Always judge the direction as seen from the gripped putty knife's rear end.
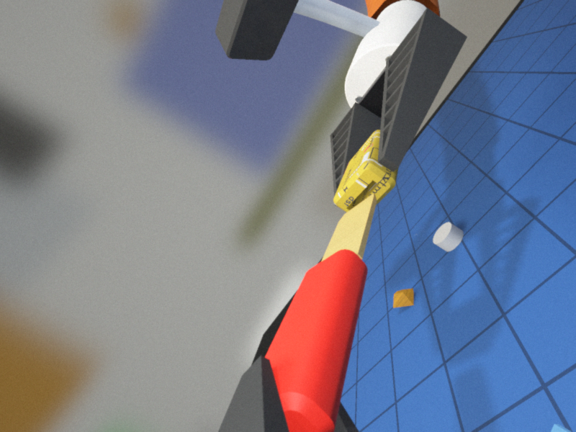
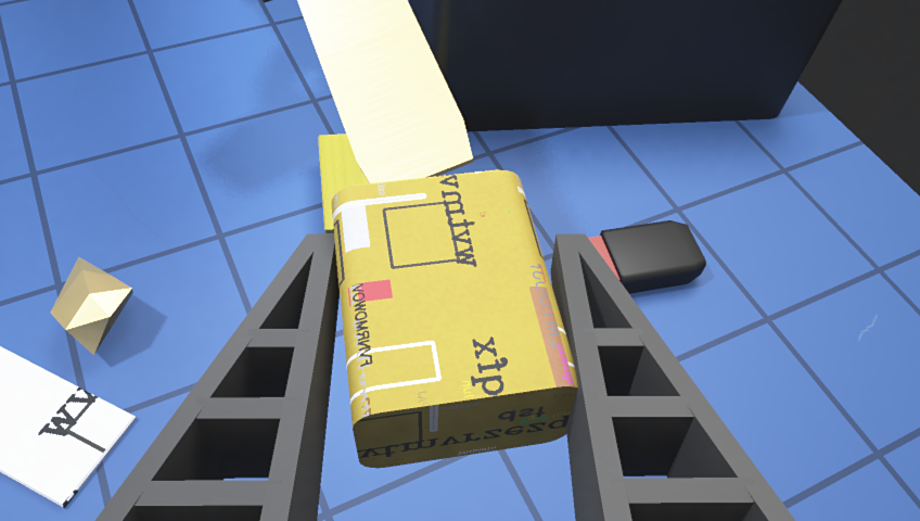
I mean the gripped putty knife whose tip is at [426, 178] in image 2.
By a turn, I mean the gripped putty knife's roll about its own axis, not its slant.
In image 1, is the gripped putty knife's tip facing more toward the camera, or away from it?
away
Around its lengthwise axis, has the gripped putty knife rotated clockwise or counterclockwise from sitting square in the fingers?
clockwise
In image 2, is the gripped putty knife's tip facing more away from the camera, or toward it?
toward
